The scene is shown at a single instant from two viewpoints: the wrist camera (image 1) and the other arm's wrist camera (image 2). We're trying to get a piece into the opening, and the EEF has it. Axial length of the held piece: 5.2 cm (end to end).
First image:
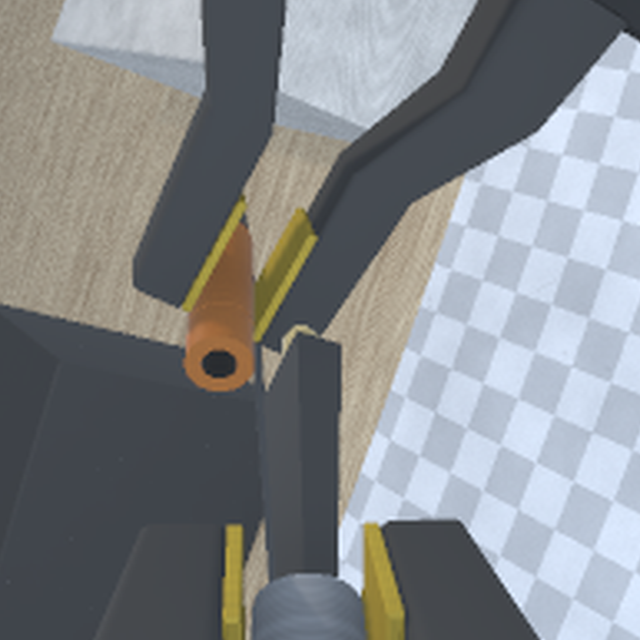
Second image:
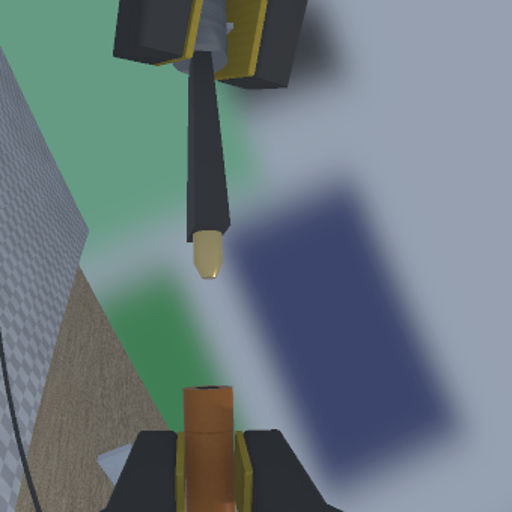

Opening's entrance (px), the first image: (219, 364)
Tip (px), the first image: (300, 331)
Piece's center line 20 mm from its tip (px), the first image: (304, 463)
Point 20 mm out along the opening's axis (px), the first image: (216, 469)
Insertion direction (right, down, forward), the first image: [-0.02, -0.56, 0.83]
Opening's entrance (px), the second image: (207, 387)
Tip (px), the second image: (209, 277)
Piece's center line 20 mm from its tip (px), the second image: (203, 149)
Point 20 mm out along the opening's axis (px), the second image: (204, 278)
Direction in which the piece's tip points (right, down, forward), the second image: [0.03, 0.99, -0.11]
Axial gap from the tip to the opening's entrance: 17.3 mm
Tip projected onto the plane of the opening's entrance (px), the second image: (212, 399)
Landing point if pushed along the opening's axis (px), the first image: (294, 247)
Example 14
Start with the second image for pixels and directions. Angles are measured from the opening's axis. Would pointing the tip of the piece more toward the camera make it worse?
Yes
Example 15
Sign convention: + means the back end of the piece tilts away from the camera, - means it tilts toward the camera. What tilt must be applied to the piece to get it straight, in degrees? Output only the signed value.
-3
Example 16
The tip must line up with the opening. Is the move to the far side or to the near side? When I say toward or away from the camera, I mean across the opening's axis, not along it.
Far side
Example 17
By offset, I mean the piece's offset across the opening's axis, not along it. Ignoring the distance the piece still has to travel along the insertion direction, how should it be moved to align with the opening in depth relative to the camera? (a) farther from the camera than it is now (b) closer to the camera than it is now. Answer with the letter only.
a
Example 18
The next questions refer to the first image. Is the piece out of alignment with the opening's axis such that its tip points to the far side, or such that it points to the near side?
Near side
